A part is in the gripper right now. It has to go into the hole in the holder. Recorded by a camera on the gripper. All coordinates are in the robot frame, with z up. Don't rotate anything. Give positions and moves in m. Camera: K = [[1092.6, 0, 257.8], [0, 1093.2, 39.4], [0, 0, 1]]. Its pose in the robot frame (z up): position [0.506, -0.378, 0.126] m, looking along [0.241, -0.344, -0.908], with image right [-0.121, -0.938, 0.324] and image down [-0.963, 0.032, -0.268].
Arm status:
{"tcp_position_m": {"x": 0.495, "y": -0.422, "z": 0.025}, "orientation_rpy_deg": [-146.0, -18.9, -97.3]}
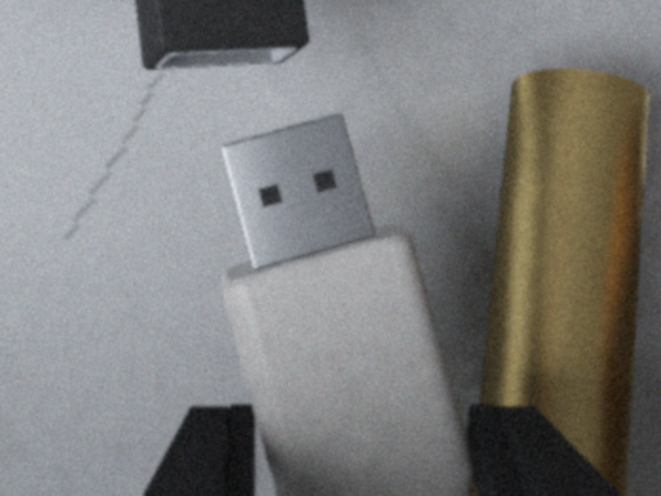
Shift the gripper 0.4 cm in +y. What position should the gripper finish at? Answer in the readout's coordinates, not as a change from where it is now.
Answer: {"x": 0.495, "y": -0.418, "z": 0.025}

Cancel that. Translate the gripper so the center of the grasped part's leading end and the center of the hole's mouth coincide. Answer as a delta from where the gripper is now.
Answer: {"x": 0.008, "y": 0.003, "z": -0.004}
